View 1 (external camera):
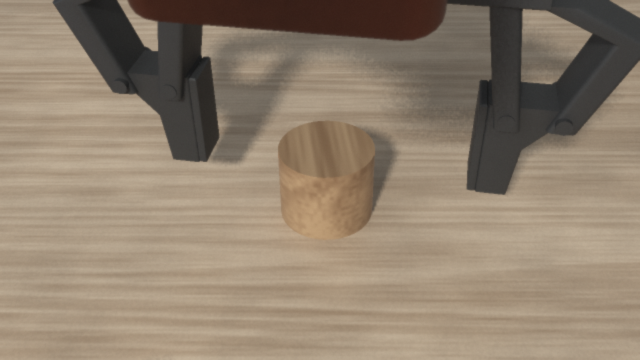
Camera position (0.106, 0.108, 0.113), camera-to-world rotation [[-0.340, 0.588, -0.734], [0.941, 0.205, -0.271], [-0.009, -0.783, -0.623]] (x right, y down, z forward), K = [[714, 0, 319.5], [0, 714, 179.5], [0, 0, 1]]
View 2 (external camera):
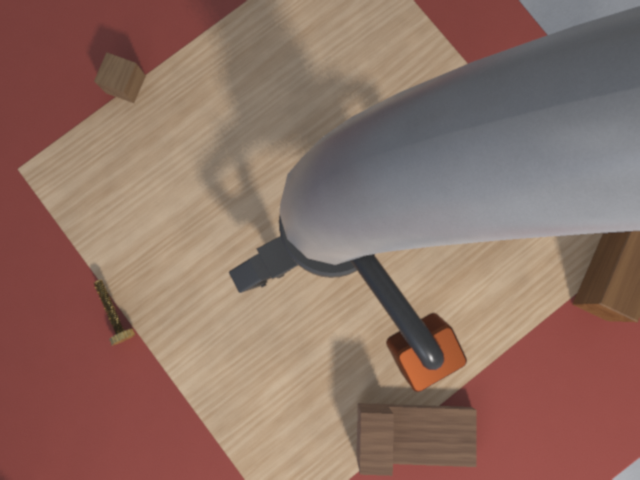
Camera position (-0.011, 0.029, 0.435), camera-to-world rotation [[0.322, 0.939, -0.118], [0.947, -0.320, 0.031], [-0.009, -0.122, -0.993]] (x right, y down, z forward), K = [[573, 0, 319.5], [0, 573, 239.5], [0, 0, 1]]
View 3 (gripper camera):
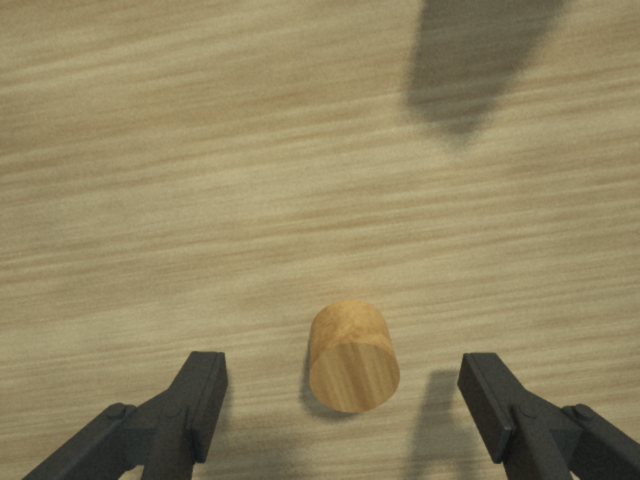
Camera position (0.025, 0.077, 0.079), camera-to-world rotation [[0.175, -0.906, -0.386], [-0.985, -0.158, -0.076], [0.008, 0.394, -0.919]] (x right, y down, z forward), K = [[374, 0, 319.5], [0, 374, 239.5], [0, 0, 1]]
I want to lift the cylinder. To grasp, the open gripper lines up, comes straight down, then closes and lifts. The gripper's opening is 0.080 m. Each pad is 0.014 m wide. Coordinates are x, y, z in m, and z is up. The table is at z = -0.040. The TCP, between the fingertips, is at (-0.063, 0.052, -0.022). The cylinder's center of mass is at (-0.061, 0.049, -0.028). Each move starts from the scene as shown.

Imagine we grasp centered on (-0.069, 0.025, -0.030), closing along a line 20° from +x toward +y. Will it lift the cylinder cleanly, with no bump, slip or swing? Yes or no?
No

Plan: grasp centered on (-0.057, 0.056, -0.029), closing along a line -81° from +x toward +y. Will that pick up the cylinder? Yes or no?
Yes

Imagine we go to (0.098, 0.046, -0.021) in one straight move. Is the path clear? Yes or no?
Yes

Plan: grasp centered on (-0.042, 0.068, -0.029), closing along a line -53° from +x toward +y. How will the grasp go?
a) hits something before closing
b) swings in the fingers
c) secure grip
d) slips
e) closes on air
e

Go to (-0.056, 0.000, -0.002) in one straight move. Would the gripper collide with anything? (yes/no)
no

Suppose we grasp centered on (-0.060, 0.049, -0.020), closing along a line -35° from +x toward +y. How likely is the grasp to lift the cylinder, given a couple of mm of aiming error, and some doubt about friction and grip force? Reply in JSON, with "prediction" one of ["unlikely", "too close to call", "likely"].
{"prediction": "likely"}

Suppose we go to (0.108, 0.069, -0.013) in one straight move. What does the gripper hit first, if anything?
The stepped block

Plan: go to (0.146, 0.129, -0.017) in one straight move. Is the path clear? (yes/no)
no

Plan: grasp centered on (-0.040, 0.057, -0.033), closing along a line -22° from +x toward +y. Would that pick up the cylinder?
No.

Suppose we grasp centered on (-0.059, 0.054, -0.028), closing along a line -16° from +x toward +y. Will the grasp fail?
No
